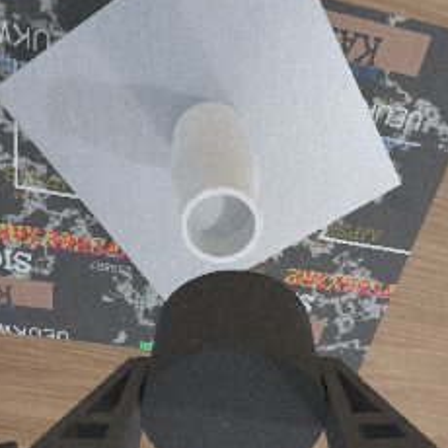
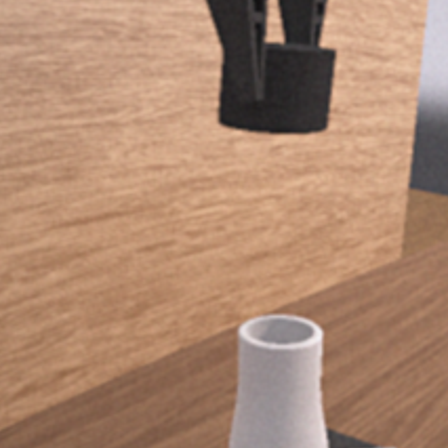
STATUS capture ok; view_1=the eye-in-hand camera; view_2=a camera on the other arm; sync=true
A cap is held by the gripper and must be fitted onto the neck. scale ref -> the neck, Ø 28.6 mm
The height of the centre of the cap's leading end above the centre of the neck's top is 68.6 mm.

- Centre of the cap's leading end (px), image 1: (233, 333)
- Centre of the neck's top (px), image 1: (221, 226)
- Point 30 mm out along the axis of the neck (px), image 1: (226, 270)
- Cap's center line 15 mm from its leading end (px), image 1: (233, 381)
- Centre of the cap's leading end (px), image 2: (272, 124)
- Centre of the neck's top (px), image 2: (280, 330)
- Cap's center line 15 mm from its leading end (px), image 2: (277, 76)
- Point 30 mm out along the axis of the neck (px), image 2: (283, 244)
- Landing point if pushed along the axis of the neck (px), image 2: (264, 328)
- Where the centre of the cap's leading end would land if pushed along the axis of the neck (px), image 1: (219, 210)

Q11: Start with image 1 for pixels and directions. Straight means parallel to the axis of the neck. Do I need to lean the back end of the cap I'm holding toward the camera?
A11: Yes.

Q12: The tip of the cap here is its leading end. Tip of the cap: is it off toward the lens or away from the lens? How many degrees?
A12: Toward the lens, 3°

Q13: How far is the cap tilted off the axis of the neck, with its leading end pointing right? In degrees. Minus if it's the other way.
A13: 4

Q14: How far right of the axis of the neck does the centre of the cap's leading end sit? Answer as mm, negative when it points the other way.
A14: 0.0

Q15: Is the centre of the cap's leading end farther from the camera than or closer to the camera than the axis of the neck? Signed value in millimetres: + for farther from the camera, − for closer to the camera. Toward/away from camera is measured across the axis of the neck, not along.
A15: -5.9

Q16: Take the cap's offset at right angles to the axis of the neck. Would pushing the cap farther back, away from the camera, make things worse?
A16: No
